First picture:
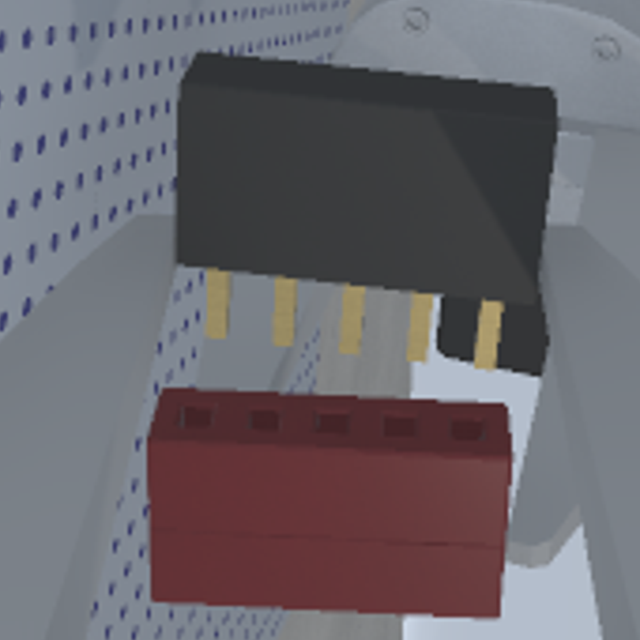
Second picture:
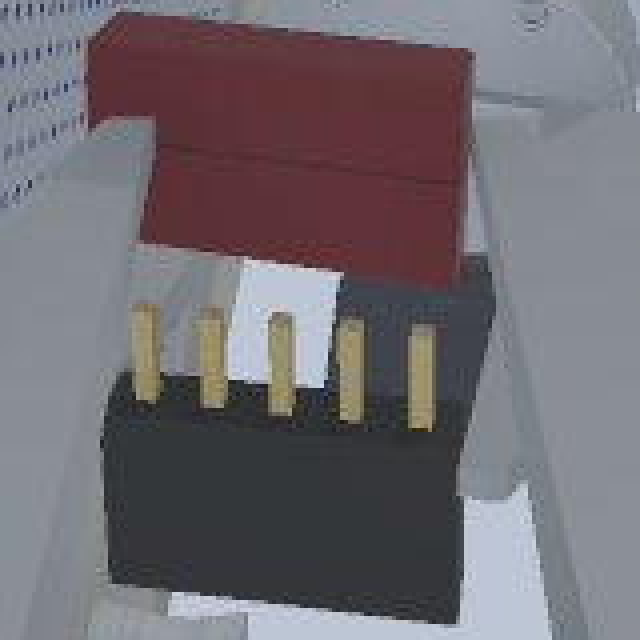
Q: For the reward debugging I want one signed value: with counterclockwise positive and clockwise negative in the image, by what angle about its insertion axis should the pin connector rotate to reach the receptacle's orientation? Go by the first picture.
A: 3°

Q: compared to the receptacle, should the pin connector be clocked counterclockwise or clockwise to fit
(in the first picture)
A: counterclockwise

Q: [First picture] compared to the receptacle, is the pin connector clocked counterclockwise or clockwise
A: clockwise

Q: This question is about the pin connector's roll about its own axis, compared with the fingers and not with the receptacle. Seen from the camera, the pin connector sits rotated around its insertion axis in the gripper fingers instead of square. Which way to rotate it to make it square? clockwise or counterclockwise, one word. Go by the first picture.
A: counterclockwise

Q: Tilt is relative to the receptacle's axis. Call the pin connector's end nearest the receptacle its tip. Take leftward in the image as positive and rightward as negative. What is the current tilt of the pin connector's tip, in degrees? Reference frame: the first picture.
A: 2°

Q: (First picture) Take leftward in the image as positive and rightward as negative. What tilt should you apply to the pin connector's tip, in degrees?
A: -2°

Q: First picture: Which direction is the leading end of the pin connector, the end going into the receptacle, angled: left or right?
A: left

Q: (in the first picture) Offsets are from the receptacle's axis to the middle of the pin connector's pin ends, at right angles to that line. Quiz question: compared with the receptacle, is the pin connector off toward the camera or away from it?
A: Away from it

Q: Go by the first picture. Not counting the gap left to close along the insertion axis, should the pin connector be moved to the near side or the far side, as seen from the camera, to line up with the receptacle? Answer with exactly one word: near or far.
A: near

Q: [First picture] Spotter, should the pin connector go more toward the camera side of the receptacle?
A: Yes

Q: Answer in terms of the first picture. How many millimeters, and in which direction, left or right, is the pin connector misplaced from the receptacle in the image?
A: 1.9 mm, right
